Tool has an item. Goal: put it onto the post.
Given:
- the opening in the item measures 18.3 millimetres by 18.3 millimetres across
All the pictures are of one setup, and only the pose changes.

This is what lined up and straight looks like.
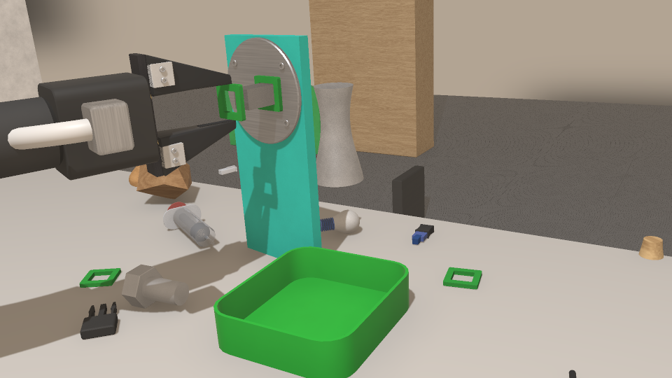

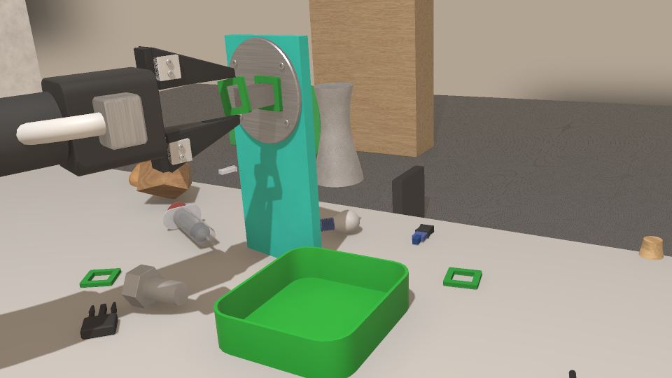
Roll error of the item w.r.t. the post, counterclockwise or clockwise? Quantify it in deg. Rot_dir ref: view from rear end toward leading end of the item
11 deg counterclockwise

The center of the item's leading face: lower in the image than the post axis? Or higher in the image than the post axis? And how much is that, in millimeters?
3.4 mm higher

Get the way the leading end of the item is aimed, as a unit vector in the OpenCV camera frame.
[0.62, -0.28, 0.73]

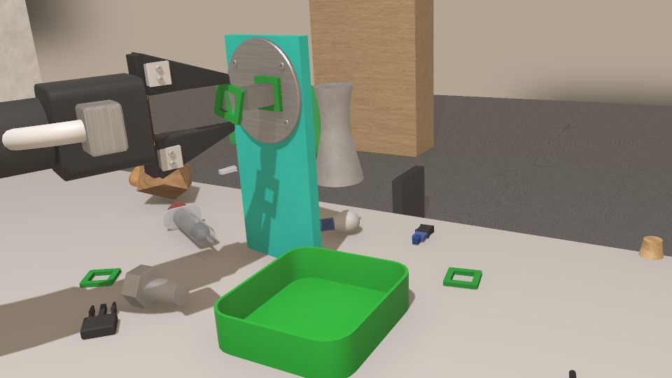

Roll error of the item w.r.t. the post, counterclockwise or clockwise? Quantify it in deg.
15 deg clockwise

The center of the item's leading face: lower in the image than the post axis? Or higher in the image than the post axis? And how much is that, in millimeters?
0.4 mm lower

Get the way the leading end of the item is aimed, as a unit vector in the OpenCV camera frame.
[0.62, -0.23, 0.75]

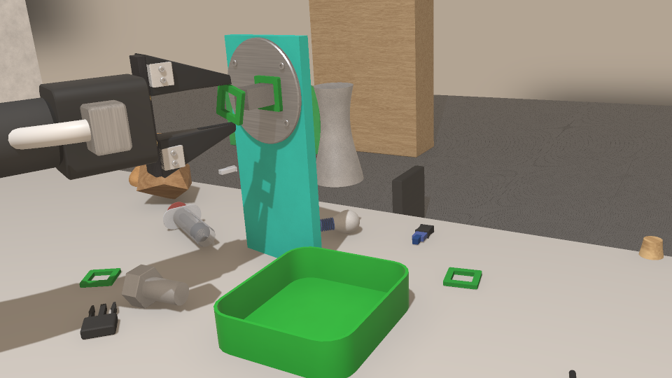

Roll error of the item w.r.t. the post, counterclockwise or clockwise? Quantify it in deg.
16 deg clockwise

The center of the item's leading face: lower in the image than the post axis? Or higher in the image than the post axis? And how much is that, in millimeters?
1.0 mm lower

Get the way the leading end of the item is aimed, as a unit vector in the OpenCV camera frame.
[0.64, -0.28, 0.71]

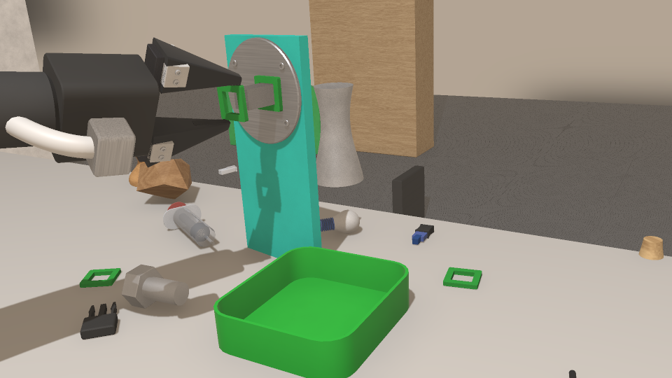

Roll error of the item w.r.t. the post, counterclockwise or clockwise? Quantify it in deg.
0 deg

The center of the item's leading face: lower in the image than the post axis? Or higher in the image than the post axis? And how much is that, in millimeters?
0.9 mm lower

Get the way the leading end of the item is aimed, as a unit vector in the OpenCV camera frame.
[0.64, -0.32, 0.70]

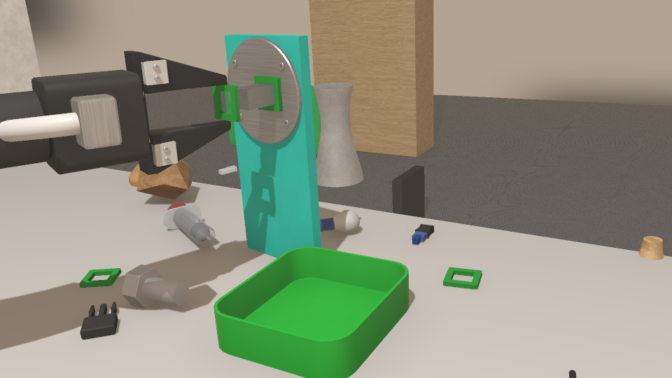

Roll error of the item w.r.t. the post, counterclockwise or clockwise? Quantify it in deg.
0 deg

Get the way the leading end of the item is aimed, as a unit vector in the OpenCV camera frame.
[0.68, -0.24, 0.69]

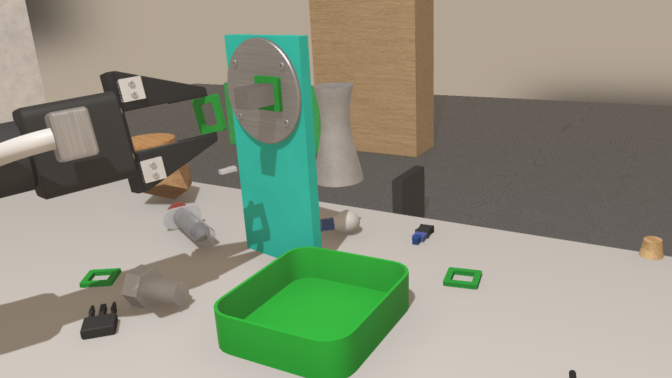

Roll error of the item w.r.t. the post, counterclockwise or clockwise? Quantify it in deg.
13 deg counterclockwise

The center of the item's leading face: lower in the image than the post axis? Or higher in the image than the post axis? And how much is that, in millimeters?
6.4 mm lower

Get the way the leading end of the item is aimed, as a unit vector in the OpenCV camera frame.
[0.59, -0.27, 0.76]

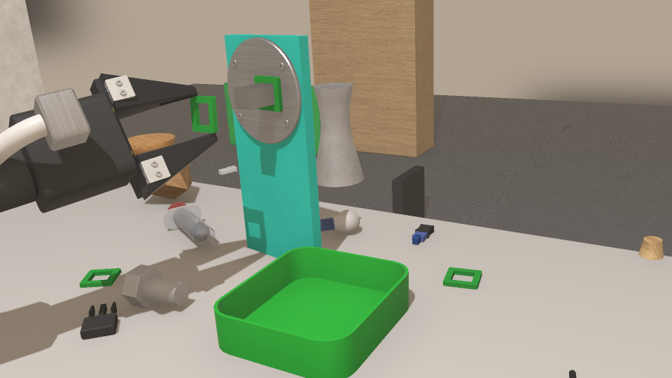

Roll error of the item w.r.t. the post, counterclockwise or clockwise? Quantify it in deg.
3 deg counterclockwise

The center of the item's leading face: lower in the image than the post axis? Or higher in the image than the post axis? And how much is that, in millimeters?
5.4 mm lower

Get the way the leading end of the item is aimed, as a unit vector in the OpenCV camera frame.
[0.66, -0.18, 0.73]
